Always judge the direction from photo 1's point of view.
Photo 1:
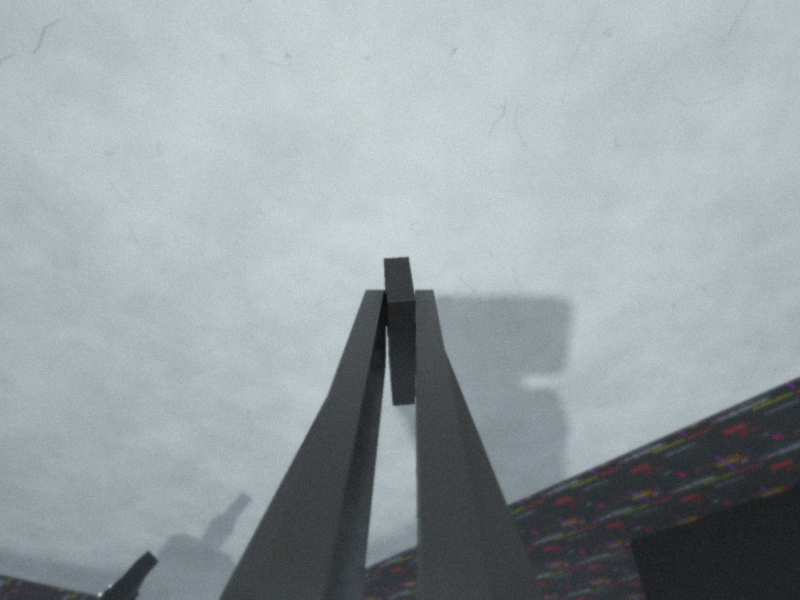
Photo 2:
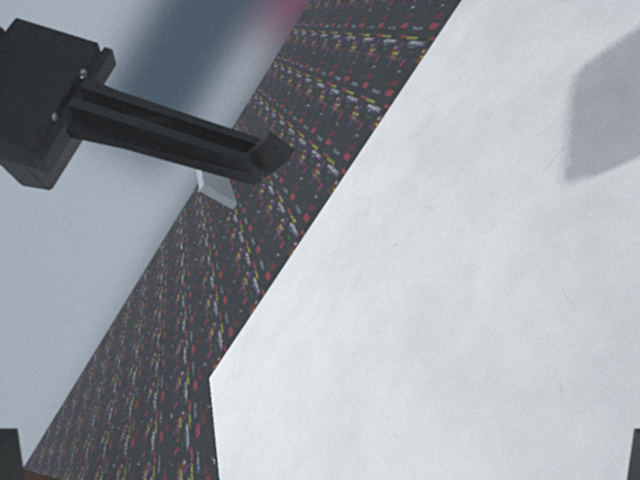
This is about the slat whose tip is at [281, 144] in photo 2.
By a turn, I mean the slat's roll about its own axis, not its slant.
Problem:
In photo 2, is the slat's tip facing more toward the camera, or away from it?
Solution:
toward
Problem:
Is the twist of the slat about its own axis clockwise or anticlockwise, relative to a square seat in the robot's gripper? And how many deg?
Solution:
6° anticlockwise
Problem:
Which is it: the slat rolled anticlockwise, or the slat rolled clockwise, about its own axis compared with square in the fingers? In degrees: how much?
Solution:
6° anticlockwise
